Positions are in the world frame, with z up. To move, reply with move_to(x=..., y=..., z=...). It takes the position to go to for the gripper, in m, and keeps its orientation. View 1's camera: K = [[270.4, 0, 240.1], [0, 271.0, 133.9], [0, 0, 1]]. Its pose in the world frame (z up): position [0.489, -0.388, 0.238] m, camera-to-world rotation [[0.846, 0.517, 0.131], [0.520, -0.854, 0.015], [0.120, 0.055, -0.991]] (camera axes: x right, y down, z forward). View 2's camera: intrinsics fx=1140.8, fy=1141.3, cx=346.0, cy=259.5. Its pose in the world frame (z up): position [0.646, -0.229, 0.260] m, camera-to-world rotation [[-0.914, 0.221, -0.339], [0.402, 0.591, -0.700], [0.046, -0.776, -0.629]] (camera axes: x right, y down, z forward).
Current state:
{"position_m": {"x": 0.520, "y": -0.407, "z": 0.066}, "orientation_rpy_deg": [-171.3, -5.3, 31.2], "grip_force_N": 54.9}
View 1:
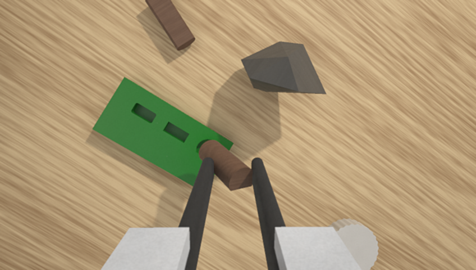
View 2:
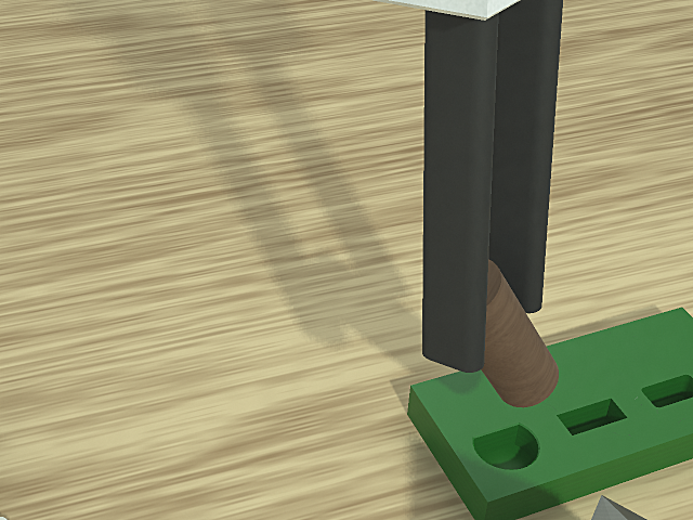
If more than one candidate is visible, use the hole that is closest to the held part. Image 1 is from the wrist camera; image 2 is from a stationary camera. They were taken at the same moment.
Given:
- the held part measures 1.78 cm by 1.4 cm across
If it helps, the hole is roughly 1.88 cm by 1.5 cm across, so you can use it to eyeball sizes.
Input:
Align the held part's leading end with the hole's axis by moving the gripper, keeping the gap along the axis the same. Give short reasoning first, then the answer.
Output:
Now at {"x": 0.520, "y": -0.407, "z": 0.066}
Move by {"x": 0.000, "y": -0.004, "z": 0.000}
x: 0.520 + 0.000 = 0.520
y: -0.407 - 0.004 = -0.411
z: 0.066 + 0.000 = 0.066
=> move_to(x=0.520, y=-0.411, z=0.066)
